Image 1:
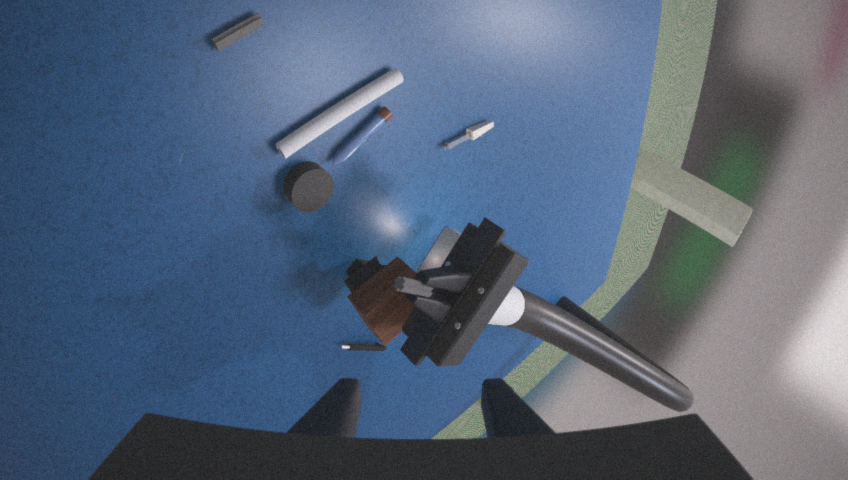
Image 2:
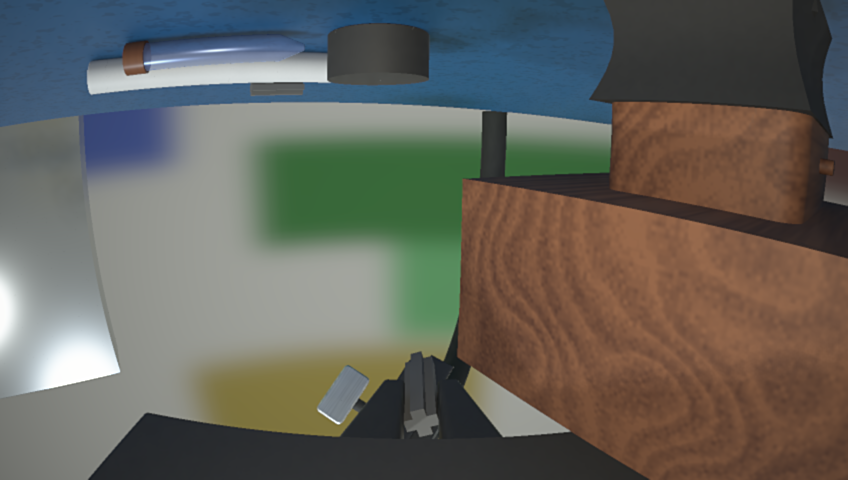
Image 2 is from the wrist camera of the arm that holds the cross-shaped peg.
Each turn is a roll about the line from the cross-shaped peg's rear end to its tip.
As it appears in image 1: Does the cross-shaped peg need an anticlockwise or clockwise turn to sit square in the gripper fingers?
anticlockwise
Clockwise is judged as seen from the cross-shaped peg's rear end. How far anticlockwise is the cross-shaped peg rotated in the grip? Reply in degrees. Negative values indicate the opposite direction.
16.1
